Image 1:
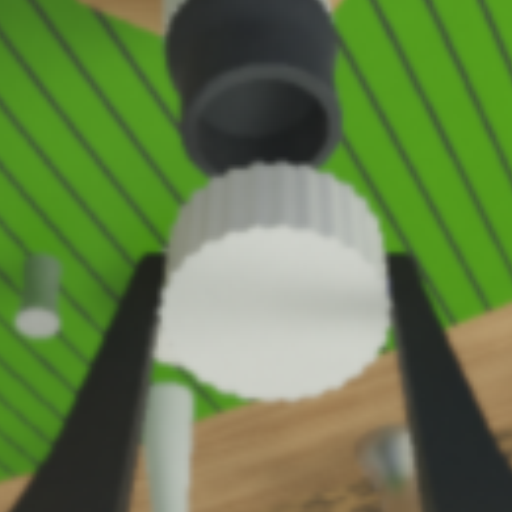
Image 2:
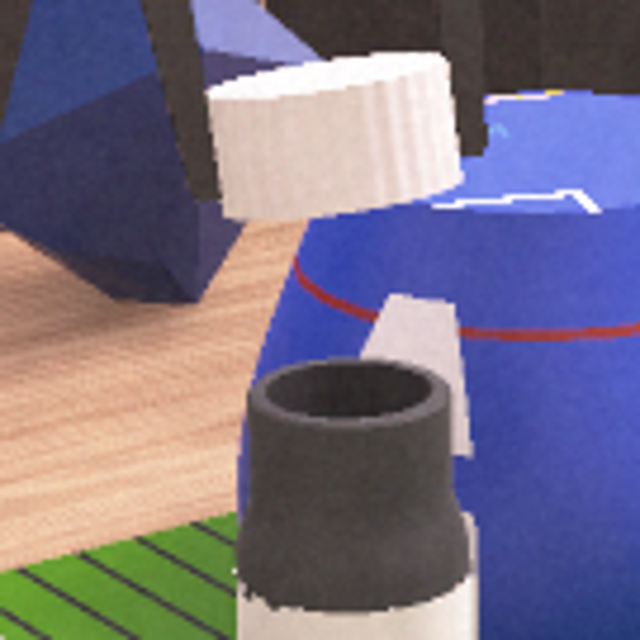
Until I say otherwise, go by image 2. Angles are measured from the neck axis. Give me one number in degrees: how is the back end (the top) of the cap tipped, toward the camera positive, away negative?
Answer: -9°

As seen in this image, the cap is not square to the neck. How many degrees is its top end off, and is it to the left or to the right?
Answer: 7 degrees, to the left
